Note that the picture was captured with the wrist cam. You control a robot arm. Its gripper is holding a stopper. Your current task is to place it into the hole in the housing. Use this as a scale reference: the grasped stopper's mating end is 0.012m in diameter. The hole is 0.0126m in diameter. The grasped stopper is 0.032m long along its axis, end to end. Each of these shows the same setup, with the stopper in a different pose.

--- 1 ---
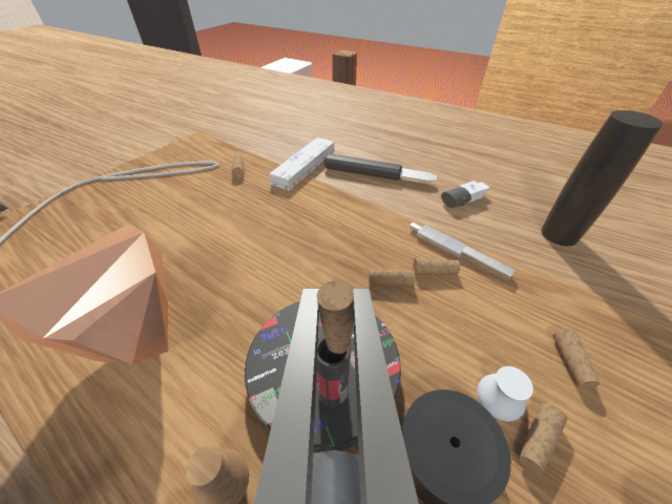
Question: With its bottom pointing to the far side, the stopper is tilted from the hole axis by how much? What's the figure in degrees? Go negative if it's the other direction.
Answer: 0
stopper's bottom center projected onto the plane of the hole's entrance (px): (338, 349)

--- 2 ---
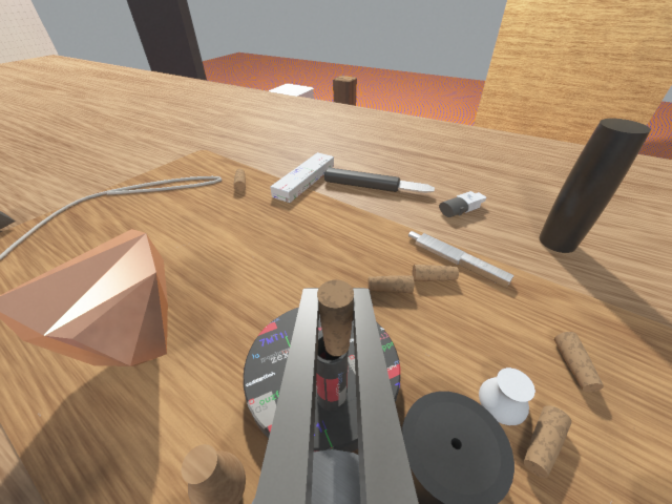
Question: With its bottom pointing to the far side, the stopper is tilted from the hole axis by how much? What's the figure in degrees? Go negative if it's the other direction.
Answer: 0
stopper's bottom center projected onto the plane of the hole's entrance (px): (337, 352)

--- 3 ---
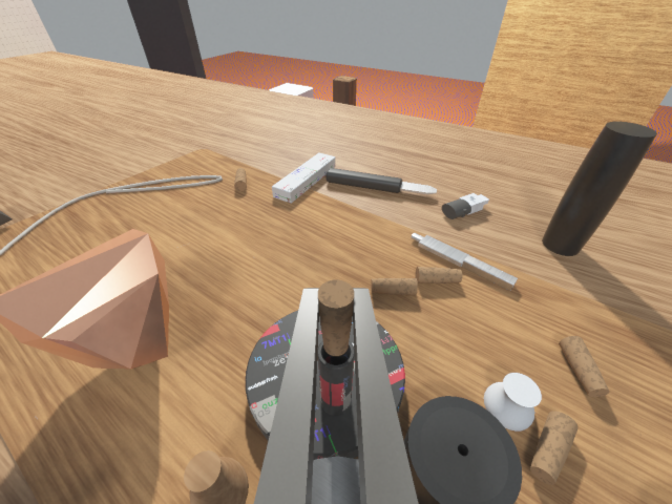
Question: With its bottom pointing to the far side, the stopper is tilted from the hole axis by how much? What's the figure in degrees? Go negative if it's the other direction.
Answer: 0
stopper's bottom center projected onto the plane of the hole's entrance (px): (335, 351)

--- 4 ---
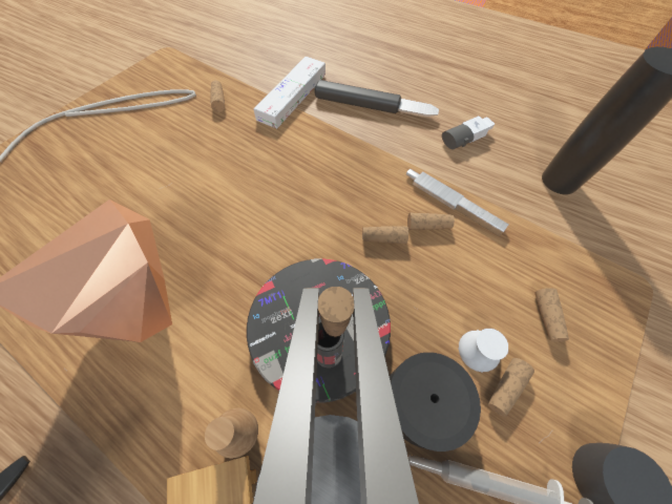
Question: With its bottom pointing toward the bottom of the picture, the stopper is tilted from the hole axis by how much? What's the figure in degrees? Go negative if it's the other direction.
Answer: -3
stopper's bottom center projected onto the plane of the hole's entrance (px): (335, 330)

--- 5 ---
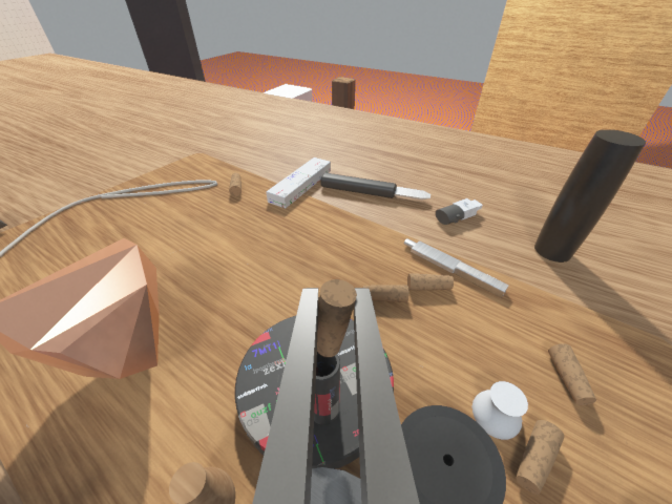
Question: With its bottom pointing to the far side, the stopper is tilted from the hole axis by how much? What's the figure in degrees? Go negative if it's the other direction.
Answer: -1
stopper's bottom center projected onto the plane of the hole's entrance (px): (328, 358)
